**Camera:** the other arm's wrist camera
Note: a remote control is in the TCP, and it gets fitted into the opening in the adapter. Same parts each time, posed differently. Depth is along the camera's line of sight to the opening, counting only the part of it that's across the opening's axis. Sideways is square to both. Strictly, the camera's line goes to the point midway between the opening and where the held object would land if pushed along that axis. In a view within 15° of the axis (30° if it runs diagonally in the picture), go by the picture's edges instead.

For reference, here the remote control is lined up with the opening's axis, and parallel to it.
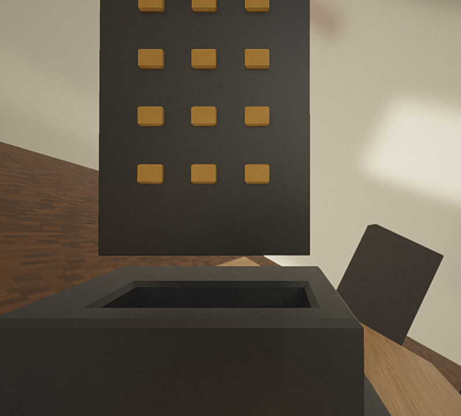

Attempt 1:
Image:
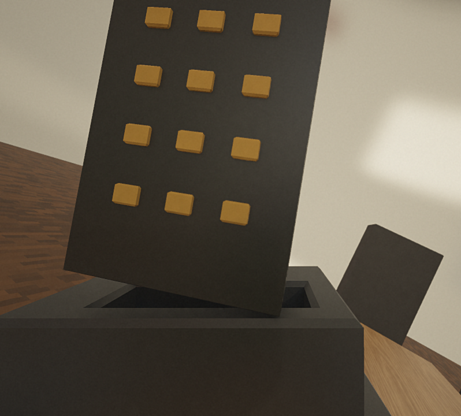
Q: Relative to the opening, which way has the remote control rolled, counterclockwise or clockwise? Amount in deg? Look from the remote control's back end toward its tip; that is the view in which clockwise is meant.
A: Clockwise, 6°
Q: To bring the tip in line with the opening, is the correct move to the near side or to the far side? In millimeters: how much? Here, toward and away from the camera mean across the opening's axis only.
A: Far side, 2.3 mm
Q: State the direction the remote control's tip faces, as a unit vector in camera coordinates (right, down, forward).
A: [-0.16, 0.99, -0.03]

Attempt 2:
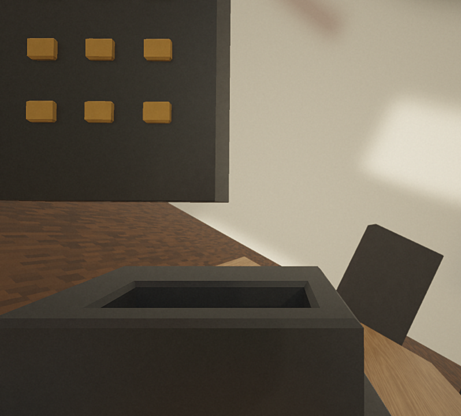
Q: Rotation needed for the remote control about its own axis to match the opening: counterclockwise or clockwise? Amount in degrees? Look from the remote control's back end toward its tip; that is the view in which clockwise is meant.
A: 0°
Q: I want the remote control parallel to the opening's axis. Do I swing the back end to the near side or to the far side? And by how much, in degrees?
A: 0°
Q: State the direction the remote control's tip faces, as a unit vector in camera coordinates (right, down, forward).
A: [-0.01, 1.00, -0.01]

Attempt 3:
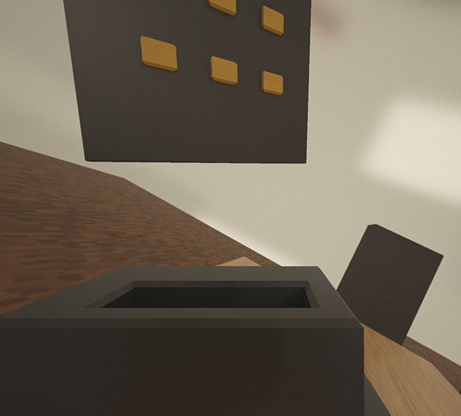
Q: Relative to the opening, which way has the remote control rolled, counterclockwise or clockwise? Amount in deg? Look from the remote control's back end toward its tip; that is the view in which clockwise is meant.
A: Counterclockwise, 35°
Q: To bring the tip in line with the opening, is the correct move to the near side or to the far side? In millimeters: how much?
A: Far side, 2.9 mm
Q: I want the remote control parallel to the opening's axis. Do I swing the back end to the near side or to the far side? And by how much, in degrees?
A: Far side, 10°
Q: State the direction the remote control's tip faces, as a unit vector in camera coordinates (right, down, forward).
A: [-0.01, 0.98, 0.17]

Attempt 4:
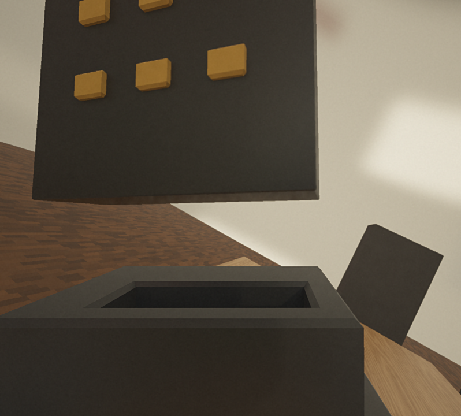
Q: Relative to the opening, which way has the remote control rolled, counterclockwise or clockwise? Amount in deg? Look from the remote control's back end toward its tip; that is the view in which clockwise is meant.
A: Clockwise, 13°
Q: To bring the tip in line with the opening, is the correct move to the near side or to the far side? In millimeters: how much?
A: Far side, 15.6 mm
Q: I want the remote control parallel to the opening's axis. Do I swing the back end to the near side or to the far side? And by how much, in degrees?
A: Near side, 3°
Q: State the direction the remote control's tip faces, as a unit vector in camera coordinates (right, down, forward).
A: [0.00, 1.00, -0.07]

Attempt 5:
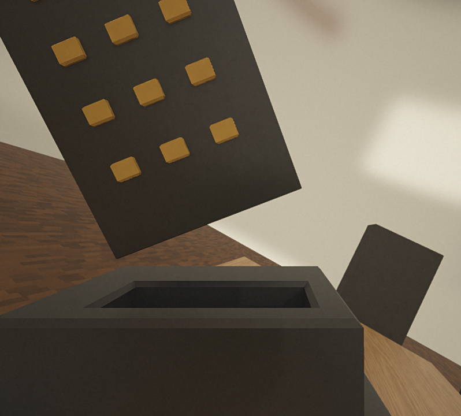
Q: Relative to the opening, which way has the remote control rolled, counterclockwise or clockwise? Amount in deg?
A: 0°
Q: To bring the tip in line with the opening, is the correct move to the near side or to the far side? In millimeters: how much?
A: Near side, 2.5 mm
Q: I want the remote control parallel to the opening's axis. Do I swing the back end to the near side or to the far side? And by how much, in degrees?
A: Far side, 4°
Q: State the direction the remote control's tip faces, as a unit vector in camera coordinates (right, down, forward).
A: [0.36, 0.92, 0.15]

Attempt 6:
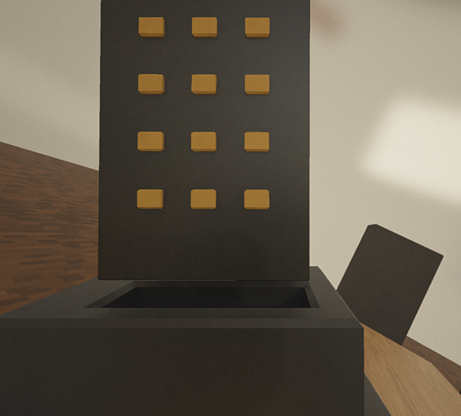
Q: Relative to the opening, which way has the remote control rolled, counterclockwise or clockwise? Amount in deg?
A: 0°
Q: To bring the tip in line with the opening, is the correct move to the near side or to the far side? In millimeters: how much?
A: Near side, 0.2 mm
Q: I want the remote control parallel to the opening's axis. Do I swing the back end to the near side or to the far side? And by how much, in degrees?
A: 0°
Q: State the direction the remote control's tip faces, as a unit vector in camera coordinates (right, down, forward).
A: [0.00, 1.00, -0.01]

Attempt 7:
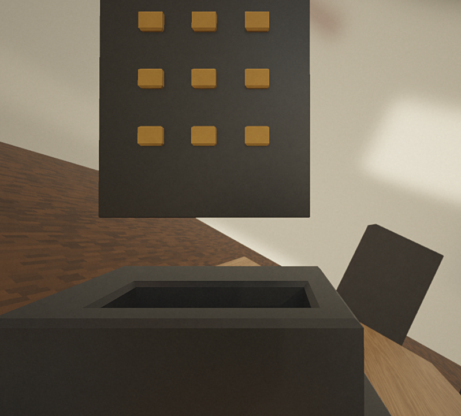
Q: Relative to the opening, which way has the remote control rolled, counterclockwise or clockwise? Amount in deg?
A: 0°
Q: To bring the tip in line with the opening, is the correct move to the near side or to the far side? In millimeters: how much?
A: 0.0 mm
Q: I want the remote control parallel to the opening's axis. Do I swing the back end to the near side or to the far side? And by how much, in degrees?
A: 0°
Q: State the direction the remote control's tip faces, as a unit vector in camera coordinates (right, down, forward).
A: [0.00, 1.00, -0.01]
